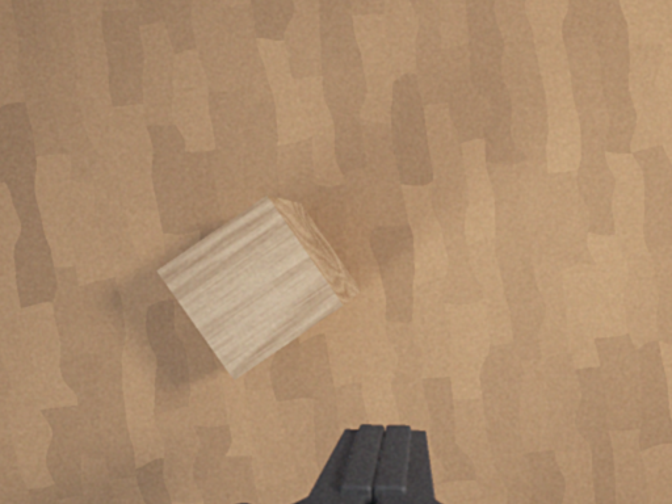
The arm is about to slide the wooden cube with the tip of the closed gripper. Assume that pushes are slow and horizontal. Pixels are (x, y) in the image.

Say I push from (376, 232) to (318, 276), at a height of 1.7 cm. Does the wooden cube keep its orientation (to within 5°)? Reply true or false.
false
